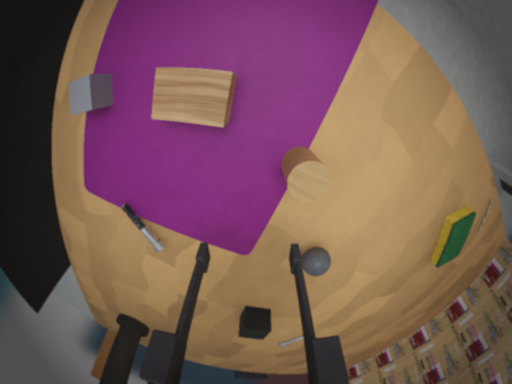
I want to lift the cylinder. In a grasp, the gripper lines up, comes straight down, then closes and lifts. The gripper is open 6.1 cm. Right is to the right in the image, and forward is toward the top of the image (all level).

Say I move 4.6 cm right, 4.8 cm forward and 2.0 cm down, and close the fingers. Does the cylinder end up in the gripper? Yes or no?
Yes

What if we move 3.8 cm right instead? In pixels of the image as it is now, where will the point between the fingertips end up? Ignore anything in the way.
[299, 251]

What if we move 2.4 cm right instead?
[280, 251]

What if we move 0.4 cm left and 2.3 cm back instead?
[244, 270]

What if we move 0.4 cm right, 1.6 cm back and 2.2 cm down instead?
[255, 247]

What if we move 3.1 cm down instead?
[250, 226]

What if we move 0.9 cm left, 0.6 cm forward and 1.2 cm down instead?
[238, 235]

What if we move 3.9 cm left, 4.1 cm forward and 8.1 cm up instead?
[133, 315]

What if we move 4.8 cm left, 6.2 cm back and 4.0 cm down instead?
[209, 264]
